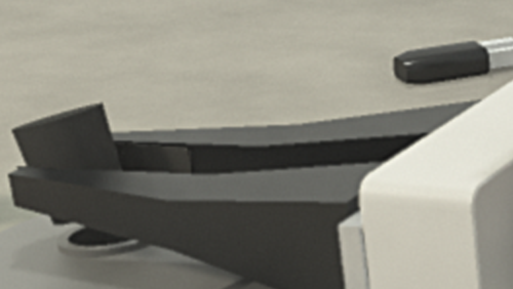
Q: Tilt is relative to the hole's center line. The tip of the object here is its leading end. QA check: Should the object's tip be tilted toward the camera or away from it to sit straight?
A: The tip should be tilted 9.4° away from the camera.

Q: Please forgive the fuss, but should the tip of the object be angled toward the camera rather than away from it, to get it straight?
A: No

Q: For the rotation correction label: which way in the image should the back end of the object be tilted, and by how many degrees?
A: Right, 7.3°

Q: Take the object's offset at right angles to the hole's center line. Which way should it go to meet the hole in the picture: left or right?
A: Right

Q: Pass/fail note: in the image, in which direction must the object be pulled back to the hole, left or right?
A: Right

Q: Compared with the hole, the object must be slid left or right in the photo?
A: Right
